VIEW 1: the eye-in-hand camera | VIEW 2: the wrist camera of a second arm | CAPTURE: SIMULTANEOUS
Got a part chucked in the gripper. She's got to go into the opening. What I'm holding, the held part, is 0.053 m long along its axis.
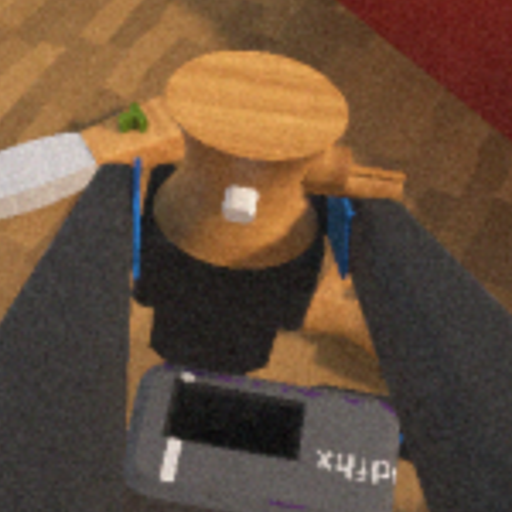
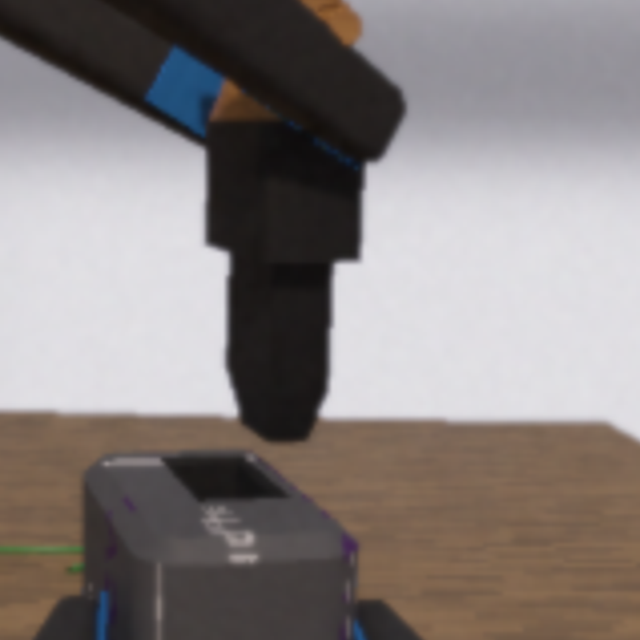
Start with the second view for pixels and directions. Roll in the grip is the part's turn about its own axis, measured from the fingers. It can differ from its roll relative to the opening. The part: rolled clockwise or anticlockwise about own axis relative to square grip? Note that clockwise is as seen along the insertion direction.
clockwise

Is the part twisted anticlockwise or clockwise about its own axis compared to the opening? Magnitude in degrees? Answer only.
anticlockwise, 2°

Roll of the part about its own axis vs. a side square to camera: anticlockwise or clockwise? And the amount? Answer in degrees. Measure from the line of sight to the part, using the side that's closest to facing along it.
anticlockwise, 19°

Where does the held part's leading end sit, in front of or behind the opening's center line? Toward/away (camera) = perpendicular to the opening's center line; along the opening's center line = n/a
behind

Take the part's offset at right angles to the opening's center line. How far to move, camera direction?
7.2 mm toward the camera.

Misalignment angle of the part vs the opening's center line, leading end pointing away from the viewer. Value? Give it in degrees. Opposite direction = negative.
0
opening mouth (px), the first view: [235, 419]
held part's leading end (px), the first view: [207, 357]
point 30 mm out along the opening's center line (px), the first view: [265, 303]
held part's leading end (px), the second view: [273, 432]
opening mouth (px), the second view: [221, 476]
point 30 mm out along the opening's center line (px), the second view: [229, 185]
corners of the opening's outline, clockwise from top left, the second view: [166, 458], [237, 456], [281, 495], [203, 499]
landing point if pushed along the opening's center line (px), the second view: [272, 462]
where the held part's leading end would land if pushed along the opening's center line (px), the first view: [204, 368]

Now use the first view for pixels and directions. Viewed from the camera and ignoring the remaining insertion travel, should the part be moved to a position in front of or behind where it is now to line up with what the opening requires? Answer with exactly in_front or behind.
in_front

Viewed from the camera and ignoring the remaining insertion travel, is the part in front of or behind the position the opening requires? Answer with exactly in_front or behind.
behind
